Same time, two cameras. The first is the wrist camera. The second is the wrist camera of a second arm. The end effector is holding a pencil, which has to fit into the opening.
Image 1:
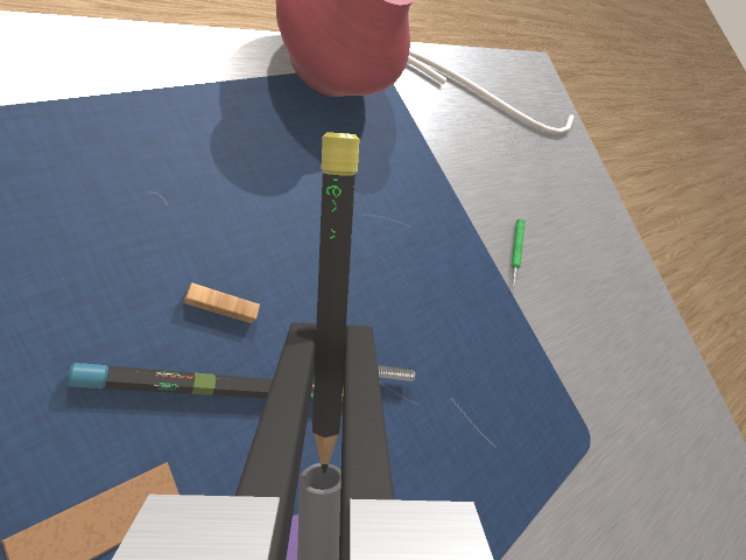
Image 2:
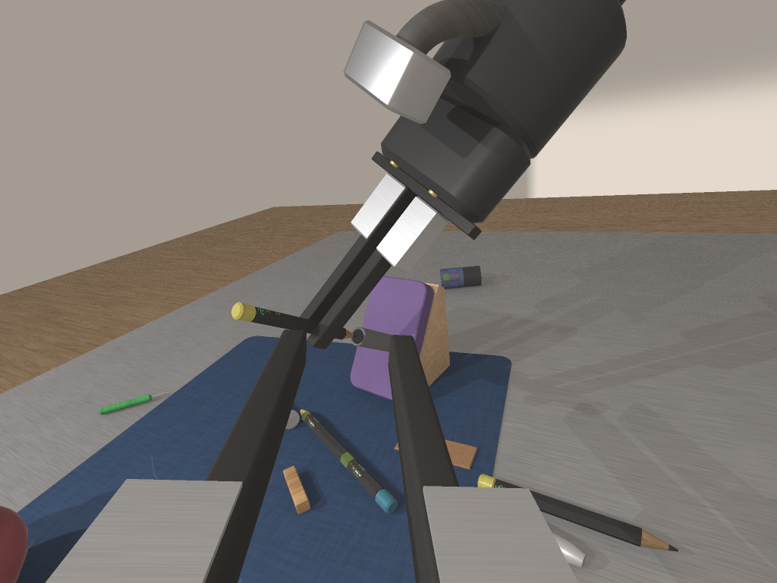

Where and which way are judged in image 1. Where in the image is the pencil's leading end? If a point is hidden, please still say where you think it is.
(324, 472)
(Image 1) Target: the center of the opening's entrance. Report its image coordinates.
(322, 476)
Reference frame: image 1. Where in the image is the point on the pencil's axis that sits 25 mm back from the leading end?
(328, 396)
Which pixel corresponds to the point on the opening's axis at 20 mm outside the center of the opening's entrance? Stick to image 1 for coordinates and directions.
(325, 417)
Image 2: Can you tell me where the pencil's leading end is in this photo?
(355, 336)
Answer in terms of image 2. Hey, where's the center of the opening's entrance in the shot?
(357, 336)
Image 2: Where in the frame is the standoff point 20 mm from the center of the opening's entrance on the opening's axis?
(338, 332)
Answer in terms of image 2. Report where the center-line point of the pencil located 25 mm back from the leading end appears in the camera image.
(330, 331)
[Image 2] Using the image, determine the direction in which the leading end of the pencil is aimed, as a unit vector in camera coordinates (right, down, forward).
[0.56, 0.22, 0.80]
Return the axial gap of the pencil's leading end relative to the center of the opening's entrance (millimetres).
1.2
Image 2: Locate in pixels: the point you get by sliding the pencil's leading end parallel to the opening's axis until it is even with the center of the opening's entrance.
(356, 336)
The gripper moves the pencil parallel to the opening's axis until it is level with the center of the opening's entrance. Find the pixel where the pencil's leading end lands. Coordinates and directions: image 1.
(324, 475)
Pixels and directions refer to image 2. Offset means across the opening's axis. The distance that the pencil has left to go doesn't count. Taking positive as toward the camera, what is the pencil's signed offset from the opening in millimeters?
-0.7 mm
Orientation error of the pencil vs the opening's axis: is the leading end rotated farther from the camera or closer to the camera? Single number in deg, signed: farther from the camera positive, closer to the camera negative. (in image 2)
0.0
